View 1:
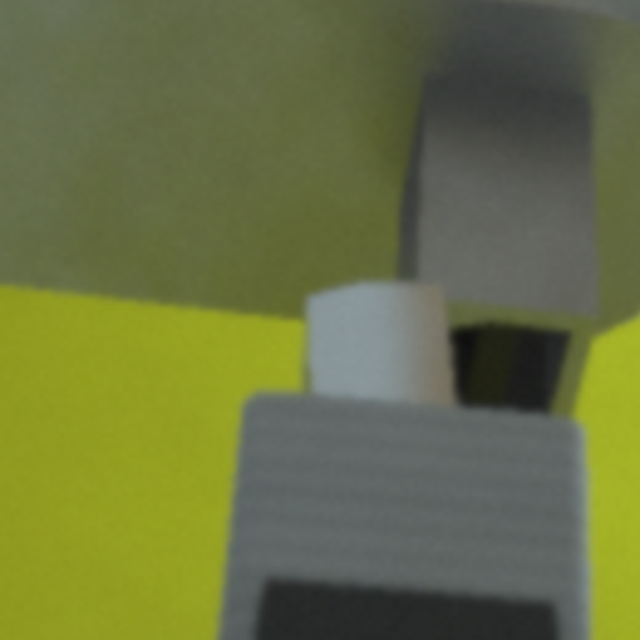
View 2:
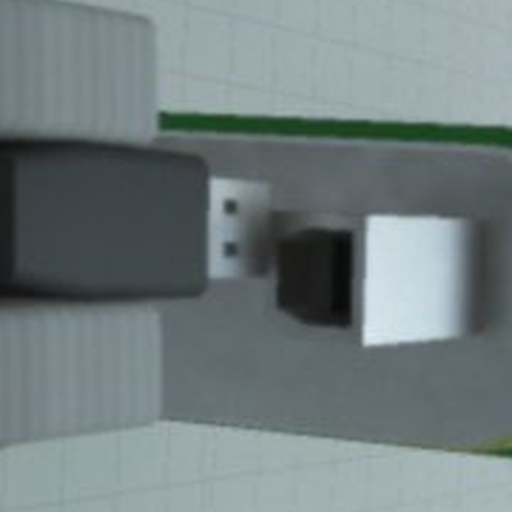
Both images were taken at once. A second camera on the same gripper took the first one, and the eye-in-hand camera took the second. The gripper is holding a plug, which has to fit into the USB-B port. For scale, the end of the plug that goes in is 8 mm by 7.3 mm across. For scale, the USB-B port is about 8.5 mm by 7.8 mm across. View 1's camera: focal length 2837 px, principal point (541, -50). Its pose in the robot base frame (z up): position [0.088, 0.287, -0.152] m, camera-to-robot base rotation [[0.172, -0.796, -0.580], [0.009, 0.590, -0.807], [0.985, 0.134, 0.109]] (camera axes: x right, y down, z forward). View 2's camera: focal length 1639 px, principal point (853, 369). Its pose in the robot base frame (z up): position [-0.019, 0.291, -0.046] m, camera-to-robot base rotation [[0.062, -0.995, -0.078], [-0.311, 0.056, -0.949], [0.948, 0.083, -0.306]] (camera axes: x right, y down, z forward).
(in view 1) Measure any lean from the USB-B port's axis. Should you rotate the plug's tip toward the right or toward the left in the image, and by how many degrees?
Toward the right, 5.2°
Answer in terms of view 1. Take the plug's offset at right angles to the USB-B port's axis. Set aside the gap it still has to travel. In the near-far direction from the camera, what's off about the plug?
It's too near the camera.
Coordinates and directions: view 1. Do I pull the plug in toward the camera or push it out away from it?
Push it out away from the camera, 4.5 mm.
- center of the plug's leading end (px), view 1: (369, 333)
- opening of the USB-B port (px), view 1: (492, 375)
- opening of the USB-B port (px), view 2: (314, 276)
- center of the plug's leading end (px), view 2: (232, 229)
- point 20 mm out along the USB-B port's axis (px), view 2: (147, 280)
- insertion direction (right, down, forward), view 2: [0.31, -0.07, 0.95]
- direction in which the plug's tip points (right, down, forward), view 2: [0.23, -0.05, 0.97]
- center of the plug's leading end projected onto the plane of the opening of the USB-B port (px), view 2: (243, 230)
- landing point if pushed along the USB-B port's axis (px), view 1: (370, 314)
